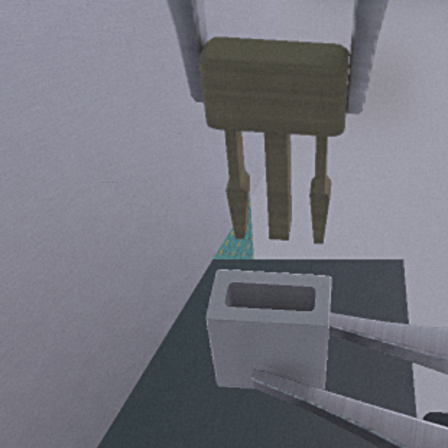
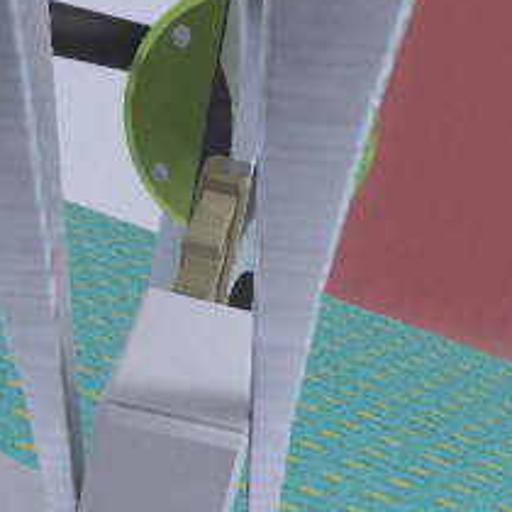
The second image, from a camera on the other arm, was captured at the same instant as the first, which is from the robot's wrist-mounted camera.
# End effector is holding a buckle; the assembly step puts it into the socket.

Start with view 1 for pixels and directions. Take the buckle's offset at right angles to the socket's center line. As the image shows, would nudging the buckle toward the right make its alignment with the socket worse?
Yes
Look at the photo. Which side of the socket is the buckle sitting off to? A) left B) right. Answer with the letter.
B
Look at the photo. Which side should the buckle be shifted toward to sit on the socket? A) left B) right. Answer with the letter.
A
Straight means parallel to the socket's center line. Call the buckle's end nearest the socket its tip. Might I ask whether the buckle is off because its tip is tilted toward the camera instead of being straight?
Yes
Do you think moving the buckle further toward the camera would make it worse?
Yes
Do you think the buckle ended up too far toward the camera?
Yes
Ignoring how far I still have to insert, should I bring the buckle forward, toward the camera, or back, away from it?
I should bring it back.
